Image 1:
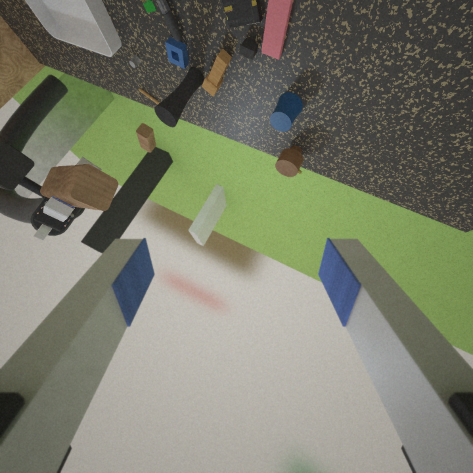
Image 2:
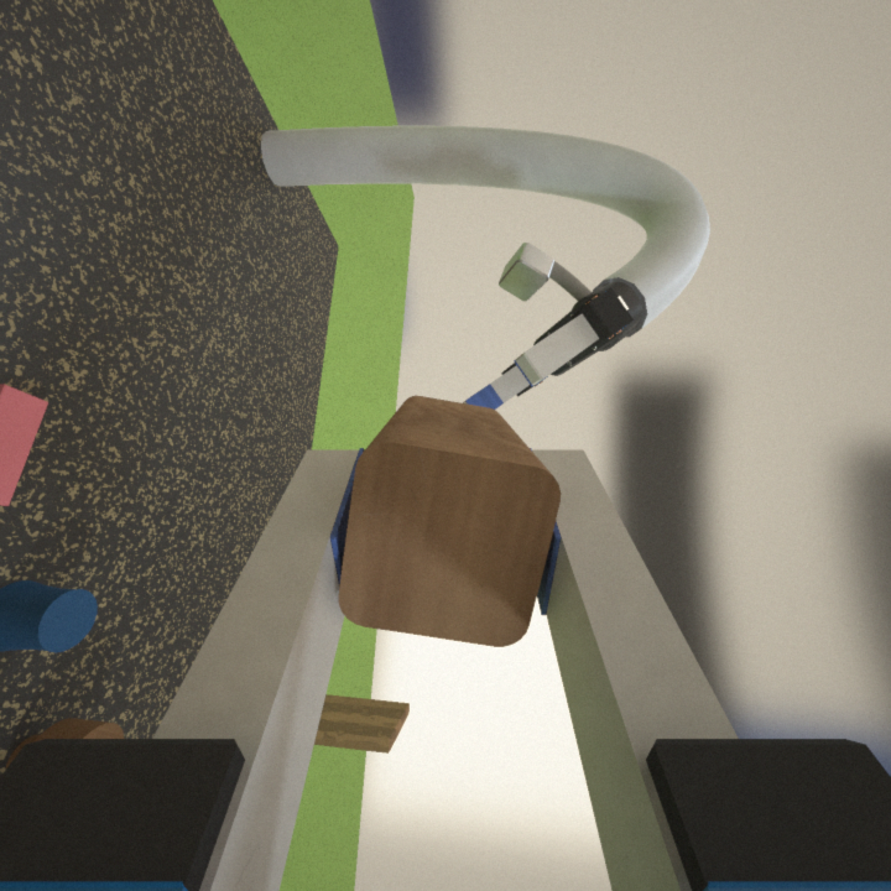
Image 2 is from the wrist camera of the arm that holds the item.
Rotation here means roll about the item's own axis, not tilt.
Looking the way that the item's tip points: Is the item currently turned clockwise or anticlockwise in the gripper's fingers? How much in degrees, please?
10 deg clockwise
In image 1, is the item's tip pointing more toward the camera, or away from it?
toward
